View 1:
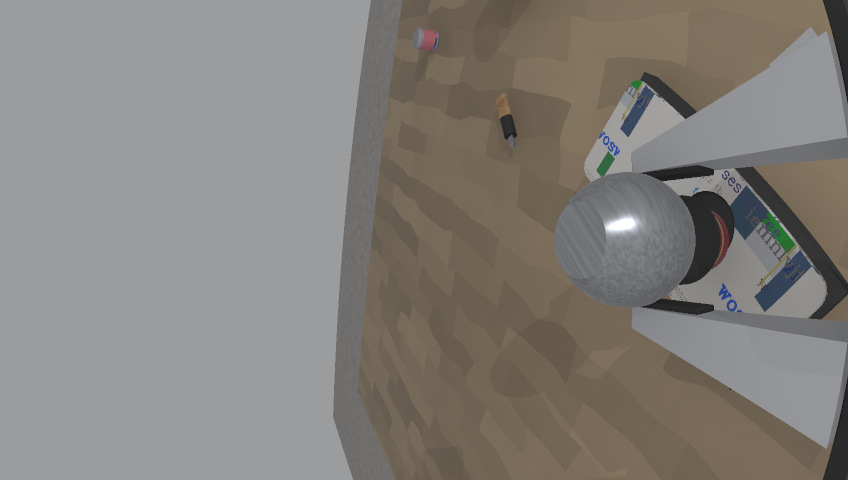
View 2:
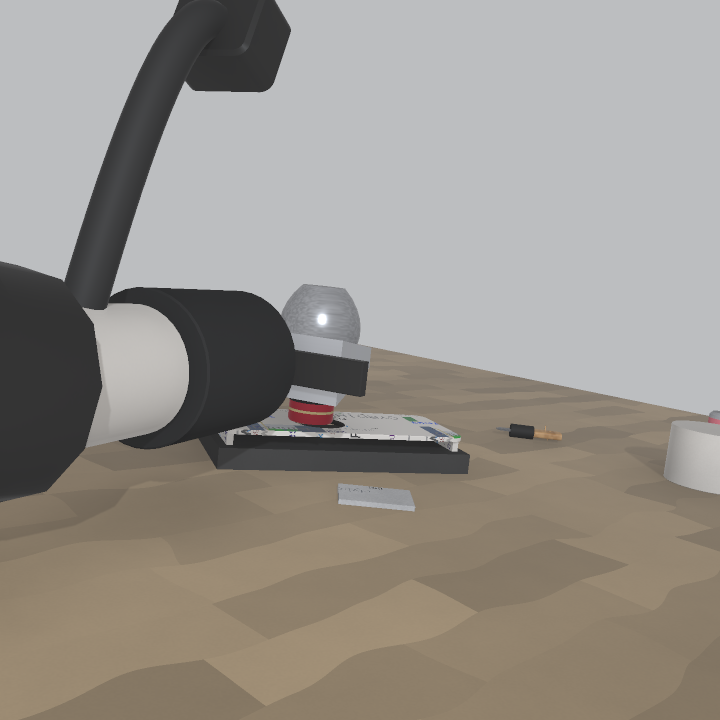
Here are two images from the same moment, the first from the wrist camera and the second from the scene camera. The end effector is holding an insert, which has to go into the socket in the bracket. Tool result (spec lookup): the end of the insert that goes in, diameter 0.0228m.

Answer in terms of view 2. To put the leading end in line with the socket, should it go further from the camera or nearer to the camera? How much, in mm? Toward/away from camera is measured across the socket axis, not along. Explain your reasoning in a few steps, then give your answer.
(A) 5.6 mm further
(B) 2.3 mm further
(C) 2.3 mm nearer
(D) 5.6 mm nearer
View 2: leading end at x=310, y=420, socket at x=319, y=422
View 1: leading end at x=704, y=240, socket at x=705, y=226
Let g be the gap along the axis, d the offset away from view 2's camera, and s the offset to the right in view 2
s ≈ -4.6 mm
In view 2 it looks 0.6 mm out along the axis: 0.98 g + 0.19 d = 0.6
In view 1 it looks -0.1 mm out along the axis: 0.51 g + 0.75 d + 0.42 s = -0.1
Solving: g = 0.2 mm, d = 2.3 mm
Answer: C
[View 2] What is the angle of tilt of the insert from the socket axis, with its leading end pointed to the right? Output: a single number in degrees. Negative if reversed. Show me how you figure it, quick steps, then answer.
Leading end at x=310, y=420
50 mm back along its center line: x=320, y=322
If it were straight, that would be at x=320, y=322
The difference has a component of 0.0 px to the right
At about 2.01 px/mm, that's 0.0 / 2.01 = 0.0 mm
Its tail end leans asin(0.0 / 50) = 0° that way
Answer: 0
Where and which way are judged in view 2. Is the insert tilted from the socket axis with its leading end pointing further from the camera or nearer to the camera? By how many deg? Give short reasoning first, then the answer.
If it were straight, the insert would be seen about 79° from end-on
It's seen about 79° from end-on
Its tail end leans 79 - 79 = 0°
Answer: 0°
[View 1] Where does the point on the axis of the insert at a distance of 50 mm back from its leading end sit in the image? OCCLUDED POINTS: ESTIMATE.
x=621, y=240
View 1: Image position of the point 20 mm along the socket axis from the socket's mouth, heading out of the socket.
x=676, y=224
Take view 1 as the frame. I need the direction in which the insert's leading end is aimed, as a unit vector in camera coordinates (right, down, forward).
[0.92, 0.00, 0.39]
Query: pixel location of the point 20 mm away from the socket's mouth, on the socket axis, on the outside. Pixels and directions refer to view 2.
x=323, y=383
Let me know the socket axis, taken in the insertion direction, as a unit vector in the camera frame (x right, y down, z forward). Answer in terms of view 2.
[-0.11, 0.99, 0.11]
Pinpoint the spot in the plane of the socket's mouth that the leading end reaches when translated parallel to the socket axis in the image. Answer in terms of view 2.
x=310, y=420
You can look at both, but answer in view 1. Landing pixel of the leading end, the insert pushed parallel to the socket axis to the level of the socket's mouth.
x=705, y=240
